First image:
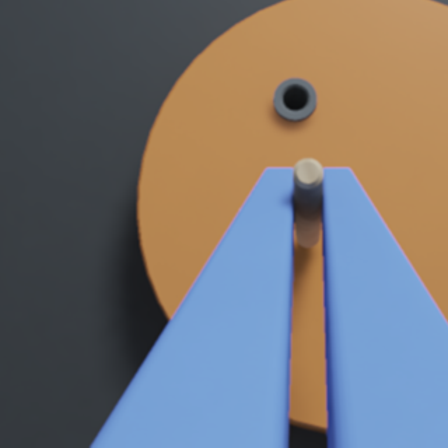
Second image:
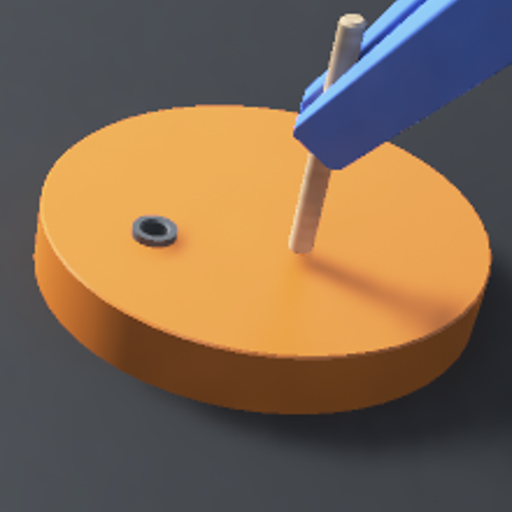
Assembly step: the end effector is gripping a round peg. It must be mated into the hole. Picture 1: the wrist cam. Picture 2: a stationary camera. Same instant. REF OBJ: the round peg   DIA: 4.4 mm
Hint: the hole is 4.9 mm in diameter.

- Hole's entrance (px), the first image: [295, 98]
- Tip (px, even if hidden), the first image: [307, 236]
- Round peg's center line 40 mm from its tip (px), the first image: [307, 182]
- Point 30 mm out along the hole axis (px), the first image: [293, 41]
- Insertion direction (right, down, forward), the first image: [0.00, 0.37, 0.93]
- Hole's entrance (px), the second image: [155, 227]
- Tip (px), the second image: [299, 249]
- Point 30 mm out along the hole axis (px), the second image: [179, 83]
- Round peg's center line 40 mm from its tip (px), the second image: [346, 52]
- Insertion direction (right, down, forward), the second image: [-0.02, 0.75, 0.66]
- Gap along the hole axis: 0.2 mm
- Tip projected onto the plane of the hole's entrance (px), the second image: [299, 250]
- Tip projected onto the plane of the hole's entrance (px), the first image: [307, 236]
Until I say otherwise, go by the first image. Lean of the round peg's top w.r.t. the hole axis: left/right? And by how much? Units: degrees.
0°
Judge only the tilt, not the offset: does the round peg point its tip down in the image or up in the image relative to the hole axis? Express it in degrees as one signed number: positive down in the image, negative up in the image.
0
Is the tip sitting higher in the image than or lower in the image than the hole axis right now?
Lower
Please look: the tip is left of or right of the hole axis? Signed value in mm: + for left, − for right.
-2.4
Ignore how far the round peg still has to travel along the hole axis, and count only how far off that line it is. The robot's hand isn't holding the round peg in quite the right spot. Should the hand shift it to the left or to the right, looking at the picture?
It should shift it to the left.
